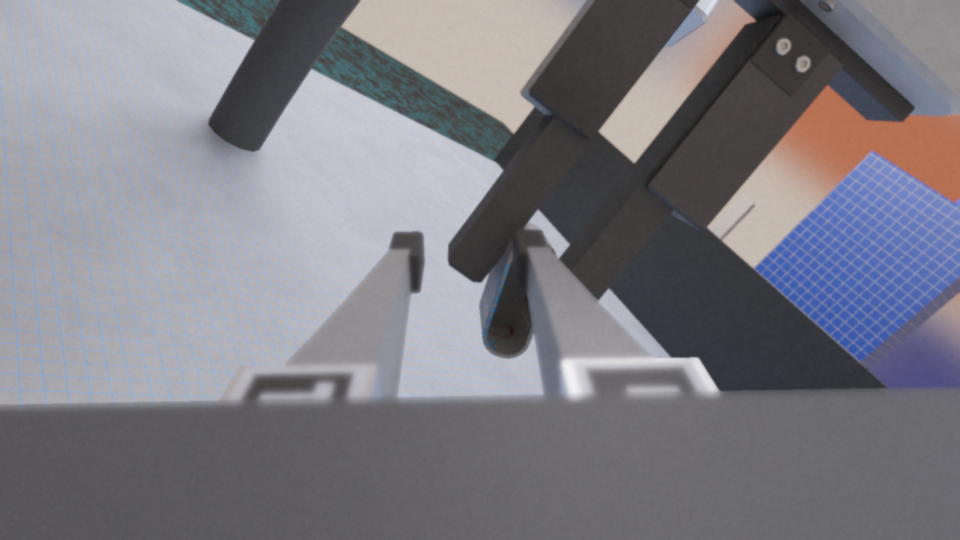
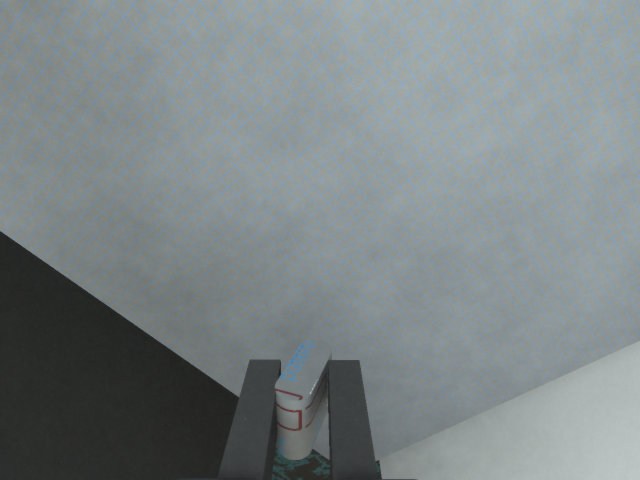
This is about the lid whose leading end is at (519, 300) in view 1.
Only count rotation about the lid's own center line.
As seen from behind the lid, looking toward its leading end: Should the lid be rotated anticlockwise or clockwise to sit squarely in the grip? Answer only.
anticlockwise
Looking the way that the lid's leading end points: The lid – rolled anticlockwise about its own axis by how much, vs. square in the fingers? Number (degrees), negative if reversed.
-19
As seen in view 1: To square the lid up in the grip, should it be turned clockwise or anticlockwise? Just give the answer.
clockwise
